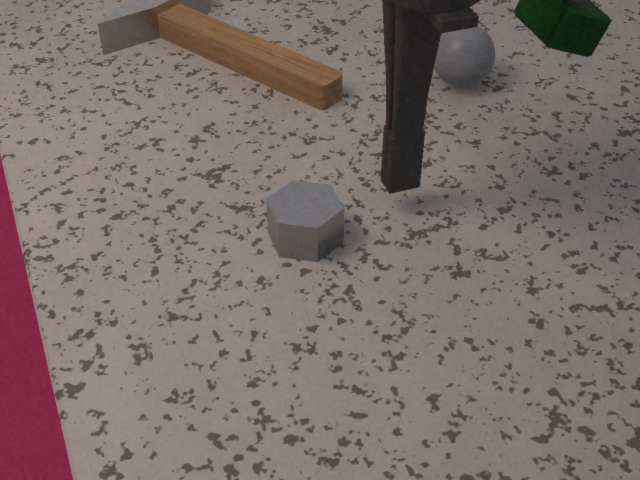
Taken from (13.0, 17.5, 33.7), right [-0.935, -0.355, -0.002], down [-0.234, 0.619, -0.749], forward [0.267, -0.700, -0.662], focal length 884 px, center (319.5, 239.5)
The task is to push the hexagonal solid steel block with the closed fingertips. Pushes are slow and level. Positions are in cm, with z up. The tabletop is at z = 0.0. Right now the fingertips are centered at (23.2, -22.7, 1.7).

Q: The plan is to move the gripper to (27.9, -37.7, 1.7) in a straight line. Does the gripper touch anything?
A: No.
